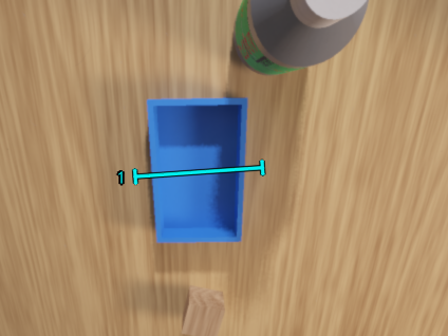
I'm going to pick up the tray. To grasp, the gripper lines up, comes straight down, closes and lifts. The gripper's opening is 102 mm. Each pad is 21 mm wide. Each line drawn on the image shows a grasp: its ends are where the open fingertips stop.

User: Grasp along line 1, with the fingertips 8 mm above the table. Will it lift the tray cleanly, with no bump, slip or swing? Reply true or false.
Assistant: true
